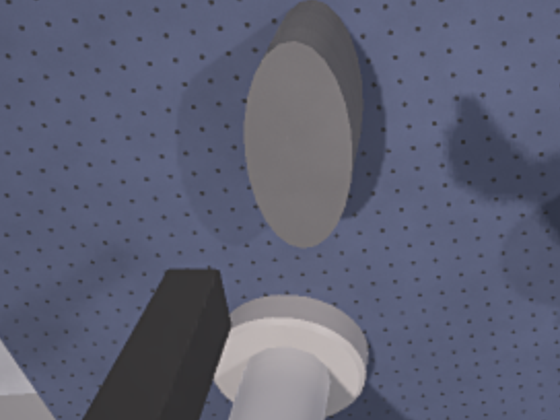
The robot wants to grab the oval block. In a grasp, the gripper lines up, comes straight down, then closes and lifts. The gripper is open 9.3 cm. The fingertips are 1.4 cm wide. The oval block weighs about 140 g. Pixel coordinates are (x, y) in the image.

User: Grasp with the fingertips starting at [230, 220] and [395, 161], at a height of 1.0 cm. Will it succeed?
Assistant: No.
